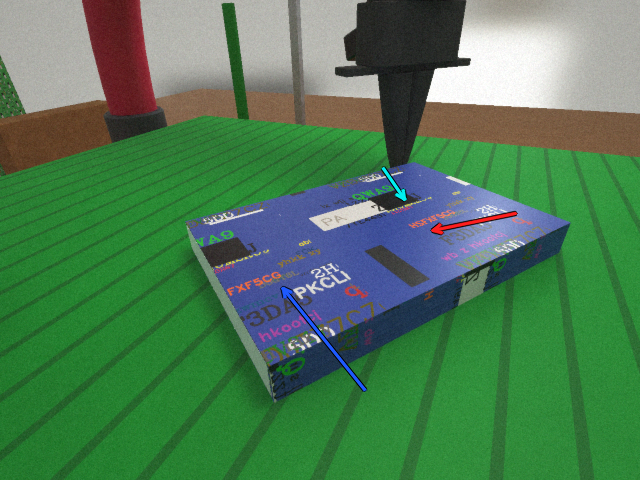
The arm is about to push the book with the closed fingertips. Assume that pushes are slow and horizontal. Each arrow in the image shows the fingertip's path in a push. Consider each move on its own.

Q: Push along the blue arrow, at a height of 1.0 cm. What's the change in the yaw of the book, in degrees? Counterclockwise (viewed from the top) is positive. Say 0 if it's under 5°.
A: -22

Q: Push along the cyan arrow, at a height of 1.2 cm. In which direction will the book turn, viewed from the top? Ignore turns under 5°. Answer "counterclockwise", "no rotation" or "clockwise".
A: clockwise
